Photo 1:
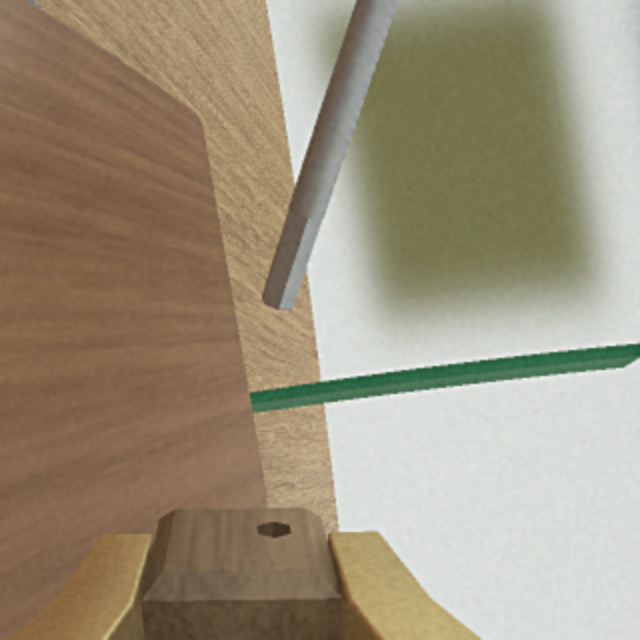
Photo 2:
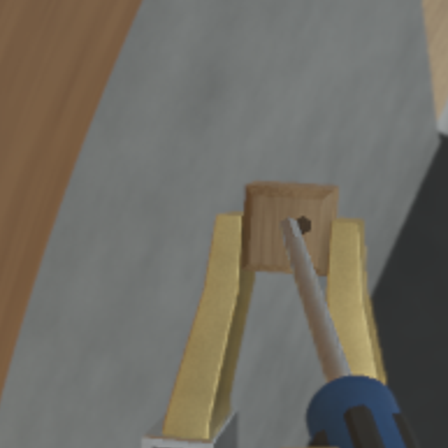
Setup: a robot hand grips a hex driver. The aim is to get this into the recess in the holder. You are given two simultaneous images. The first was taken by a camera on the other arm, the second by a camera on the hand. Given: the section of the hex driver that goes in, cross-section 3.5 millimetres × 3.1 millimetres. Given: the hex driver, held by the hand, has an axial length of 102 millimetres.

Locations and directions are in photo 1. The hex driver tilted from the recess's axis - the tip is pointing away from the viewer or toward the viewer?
away
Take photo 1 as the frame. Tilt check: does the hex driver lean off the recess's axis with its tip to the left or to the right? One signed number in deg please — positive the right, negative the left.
-16
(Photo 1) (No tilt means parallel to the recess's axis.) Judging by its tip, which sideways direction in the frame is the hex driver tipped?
Left
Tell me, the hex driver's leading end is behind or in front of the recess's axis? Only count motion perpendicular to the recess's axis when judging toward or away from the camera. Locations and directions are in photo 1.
behind
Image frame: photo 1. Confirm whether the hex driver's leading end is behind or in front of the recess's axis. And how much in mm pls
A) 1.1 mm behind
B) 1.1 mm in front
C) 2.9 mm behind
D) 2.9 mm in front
C
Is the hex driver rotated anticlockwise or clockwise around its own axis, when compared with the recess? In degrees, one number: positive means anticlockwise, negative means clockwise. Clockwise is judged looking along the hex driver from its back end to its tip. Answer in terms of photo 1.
+5
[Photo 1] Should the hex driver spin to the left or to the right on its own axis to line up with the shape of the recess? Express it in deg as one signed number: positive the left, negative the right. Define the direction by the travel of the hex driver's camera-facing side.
+5
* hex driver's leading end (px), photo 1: (276, 304)
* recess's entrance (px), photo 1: (274, 529)
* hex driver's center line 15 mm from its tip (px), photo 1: (321, 165)
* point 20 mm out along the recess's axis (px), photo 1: (275, 345)
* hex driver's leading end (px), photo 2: (288, 225)
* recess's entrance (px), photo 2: (302, 225)
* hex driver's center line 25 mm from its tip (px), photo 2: (306, 282)
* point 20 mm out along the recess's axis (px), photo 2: (289, 238)
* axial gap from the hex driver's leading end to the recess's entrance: 23.7 mm
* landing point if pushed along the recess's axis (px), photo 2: (304, 211)
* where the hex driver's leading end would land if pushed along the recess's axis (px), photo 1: (274, 518)
